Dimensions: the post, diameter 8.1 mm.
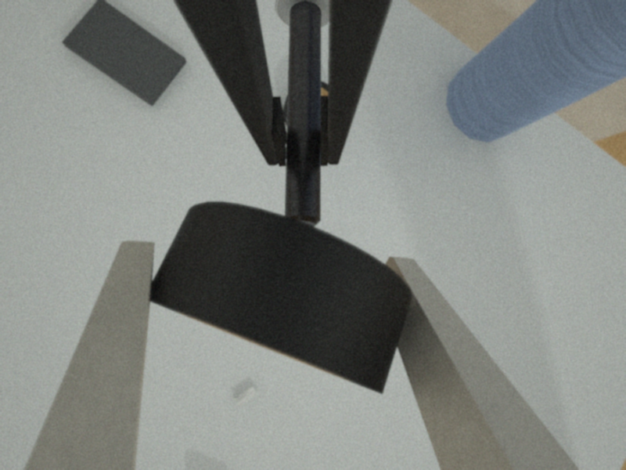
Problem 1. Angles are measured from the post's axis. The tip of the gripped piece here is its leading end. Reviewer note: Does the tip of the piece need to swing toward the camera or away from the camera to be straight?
The tip needs to swing 4° toward the camera.

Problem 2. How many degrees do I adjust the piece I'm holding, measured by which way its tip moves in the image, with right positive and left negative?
-20°

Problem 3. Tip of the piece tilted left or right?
Right

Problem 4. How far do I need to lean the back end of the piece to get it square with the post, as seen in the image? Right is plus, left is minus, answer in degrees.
20°

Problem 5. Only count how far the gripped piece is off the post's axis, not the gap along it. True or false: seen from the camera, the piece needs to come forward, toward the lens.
False

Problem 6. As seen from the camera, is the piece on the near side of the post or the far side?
near
